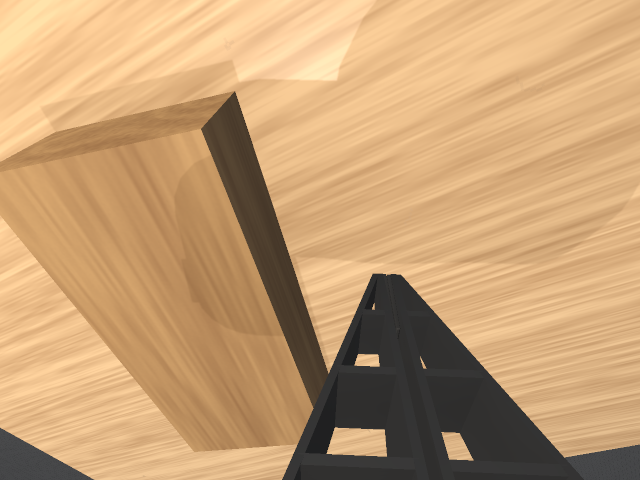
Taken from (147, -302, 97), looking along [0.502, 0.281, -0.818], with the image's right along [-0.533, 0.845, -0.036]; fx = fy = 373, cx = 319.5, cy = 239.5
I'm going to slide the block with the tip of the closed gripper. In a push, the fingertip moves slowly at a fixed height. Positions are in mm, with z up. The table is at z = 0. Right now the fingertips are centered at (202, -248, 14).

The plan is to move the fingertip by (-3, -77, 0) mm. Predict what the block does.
It slides, and turns counterclockwise by about 25° (seen from above).

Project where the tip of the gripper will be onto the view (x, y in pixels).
(132, 140)

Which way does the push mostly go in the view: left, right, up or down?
left

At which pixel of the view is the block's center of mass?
(210, 309)

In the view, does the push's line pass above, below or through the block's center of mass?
Above it

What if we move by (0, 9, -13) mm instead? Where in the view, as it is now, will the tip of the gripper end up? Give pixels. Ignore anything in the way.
(401, 271)

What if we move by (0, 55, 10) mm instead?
(526, 381)
